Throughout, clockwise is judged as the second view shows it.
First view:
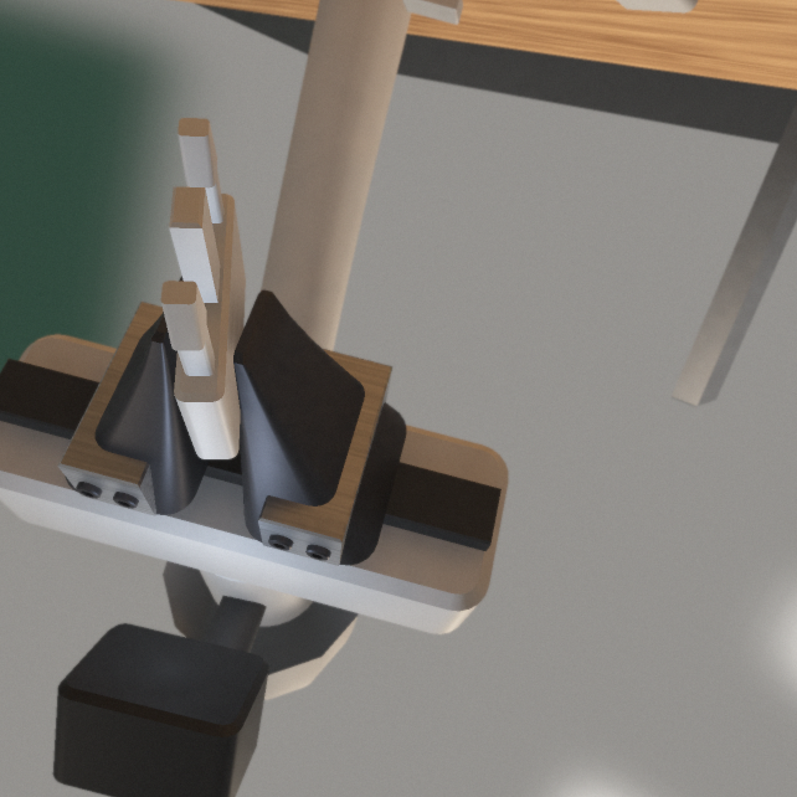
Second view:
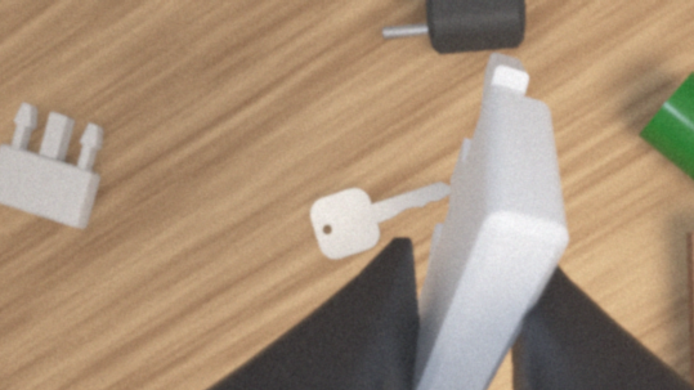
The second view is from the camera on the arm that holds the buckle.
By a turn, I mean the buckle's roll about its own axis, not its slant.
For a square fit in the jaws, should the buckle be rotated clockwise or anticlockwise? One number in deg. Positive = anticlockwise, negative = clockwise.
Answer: 17
